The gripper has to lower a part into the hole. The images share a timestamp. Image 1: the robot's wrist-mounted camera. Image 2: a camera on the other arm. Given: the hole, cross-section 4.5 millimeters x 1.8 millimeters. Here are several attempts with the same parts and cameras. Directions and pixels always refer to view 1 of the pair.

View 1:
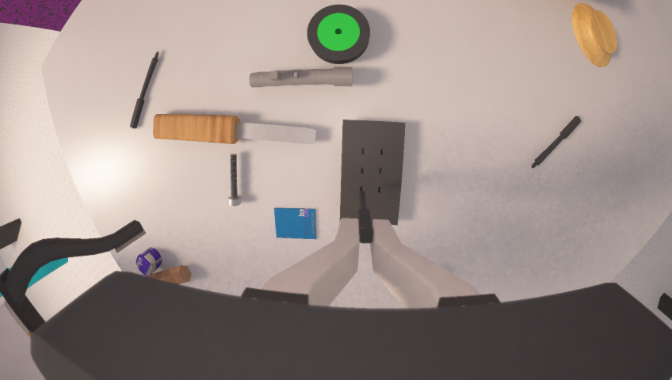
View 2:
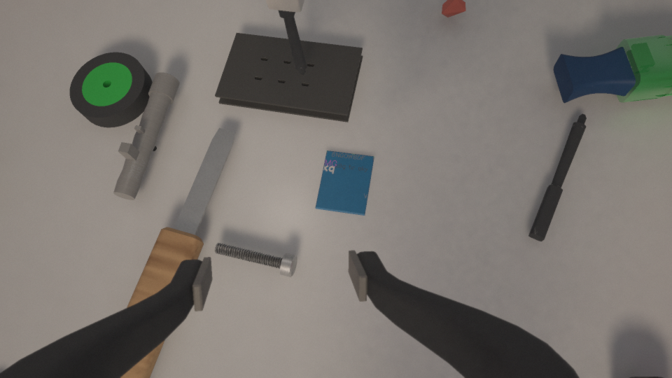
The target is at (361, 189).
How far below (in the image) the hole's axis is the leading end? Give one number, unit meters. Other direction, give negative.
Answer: 0.0000
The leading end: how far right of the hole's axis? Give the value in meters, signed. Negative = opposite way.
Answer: 0.0000
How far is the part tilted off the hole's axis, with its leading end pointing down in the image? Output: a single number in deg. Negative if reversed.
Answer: 0
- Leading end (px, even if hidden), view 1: (361, 192)

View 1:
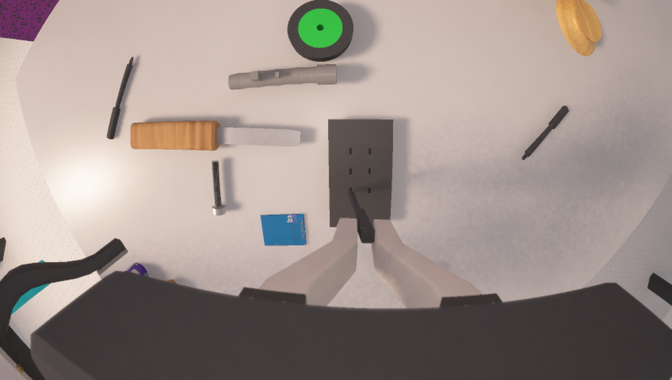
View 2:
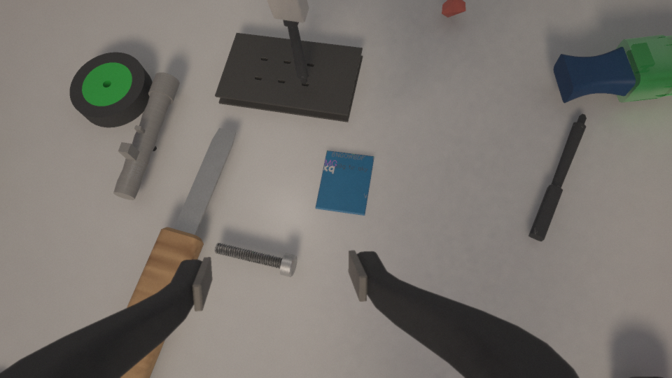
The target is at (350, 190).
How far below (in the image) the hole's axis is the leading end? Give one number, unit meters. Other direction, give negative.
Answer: 0.0000
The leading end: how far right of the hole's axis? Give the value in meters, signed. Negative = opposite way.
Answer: -0.0010
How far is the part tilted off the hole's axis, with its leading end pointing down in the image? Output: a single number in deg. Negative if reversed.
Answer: 0
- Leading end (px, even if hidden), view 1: (349, 191)

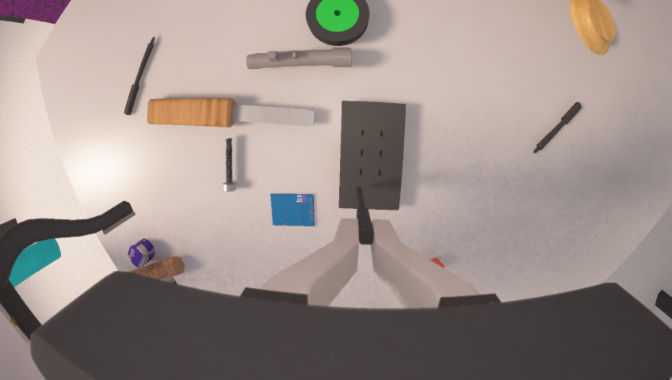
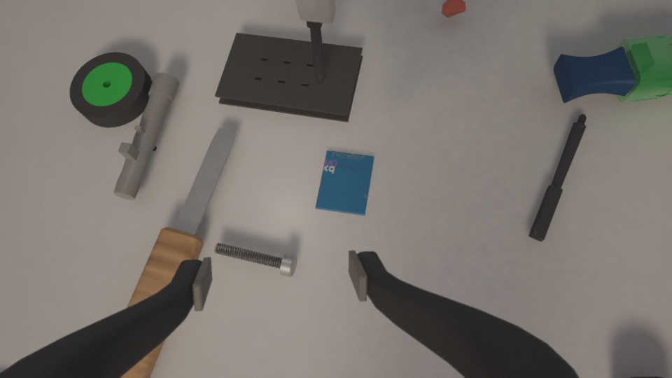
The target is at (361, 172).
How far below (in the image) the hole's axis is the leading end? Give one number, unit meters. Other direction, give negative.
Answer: +0.0105
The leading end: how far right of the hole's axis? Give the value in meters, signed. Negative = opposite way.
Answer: -0.0024
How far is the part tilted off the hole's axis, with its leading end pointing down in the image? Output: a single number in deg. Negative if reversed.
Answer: -3
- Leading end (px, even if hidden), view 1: (357, 188)

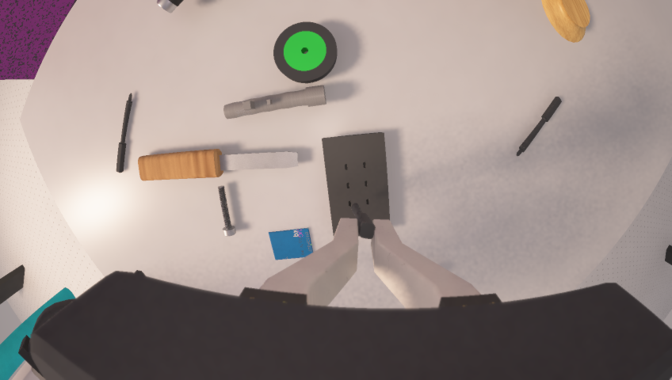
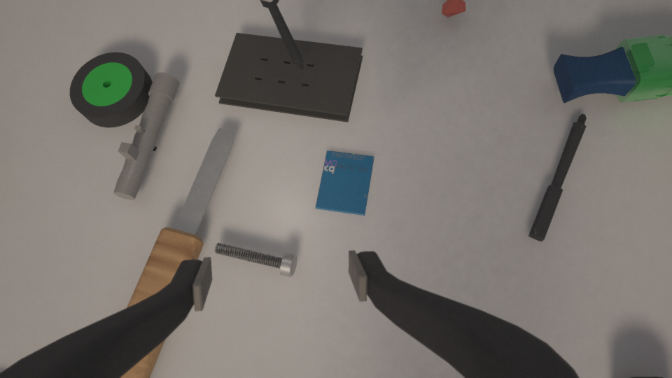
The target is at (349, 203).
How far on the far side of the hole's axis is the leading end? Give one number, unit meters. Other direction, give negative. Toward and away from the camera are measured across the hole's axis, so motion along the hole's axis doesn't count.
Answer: -0.0010
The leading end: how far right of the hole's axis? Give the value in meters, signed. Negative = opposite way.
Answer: +0.0031
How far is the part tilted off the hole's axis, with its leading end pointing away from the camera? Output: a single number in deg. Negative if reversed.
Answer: +10
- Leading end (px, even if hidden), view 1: (354, 206)
